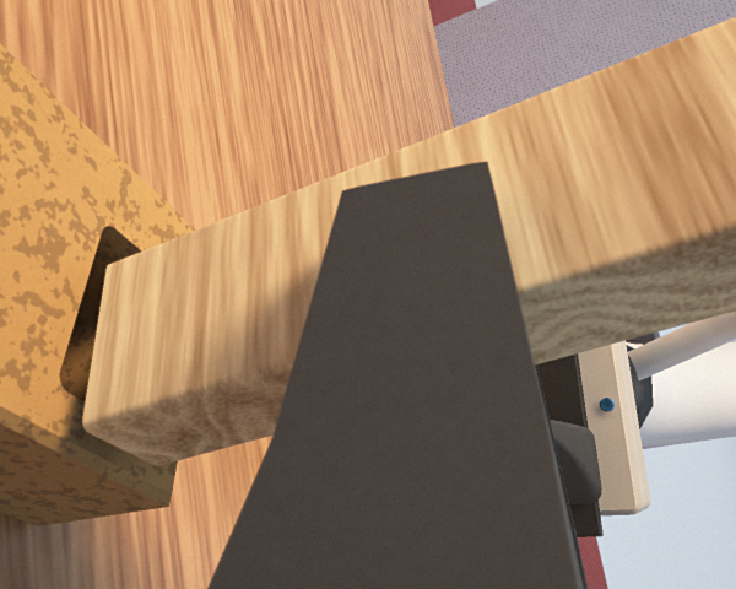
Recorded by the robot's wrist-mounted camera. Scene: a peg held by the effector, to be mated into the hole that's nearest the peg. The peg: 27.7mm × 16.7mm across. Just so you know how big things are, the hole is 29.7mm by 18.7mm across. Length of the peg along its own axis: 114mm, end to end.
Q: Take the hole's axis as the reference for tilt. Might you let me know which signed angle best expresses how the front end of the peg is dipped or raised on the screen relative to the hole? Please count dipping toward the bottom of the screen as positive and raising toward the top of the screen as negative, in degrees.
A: +3.1°

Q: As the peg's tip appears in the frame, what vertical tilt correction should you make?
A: Tip tilted up

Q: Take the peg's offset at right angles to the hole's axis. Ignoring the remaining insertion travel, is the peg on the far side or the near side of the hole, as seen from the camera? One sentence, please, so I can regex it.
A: It is on the near side.

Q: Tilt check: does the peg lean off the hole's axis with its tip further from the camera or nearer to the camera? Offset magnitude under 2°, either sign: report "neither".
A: nearer

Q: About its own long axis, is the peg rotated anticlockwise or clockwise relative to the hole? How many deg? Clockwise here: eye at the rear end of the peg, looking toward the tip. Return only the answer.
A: anticlockwise, 2.7°
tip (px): (134, 363)
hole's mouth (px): (125, 327)
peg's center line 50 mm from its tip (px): (447, 259)
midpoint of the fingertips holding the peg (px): (441, 246)
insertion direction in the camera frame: [-0.88, 0.24, 0.41]
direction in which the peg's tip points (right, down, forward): [-0.89, 0.30, 0.34]
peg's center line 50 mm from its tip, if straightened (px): (447, 282)
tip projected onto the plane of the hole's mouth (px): (116, 367)
